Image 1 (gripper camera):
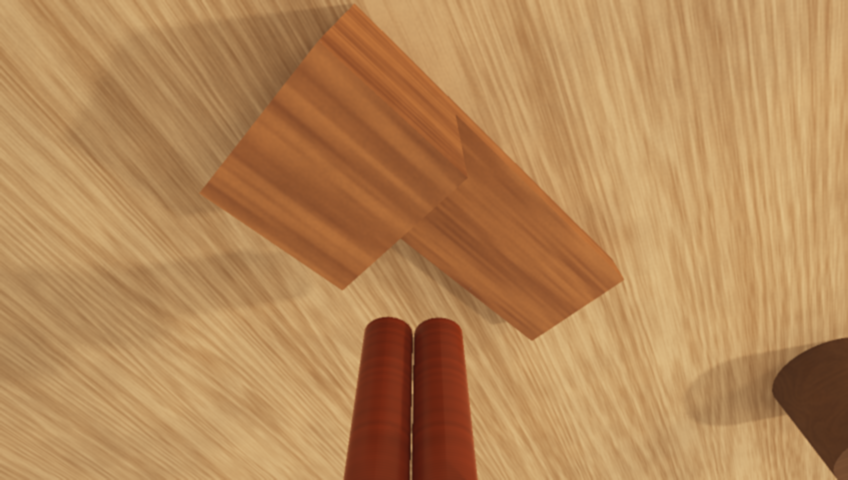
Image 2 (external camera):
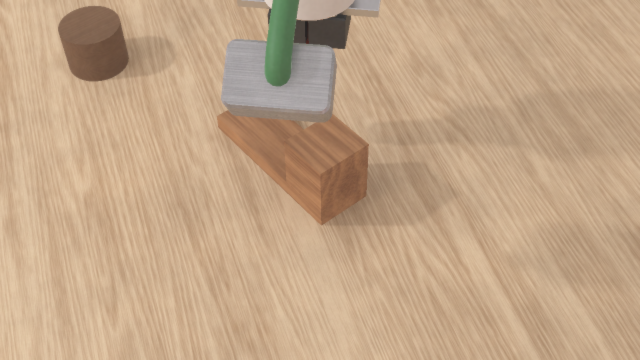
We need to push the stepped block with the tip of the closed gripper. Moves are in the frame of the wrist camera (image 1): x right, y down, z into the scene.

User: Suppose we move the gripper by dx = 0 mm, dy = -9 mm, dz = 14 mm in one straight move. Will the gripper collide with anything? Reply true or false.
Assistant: false

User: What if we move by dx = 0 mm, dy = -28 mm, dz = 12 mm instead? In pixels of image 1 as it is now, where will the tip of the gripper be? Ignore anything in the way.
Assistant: [414, 242]
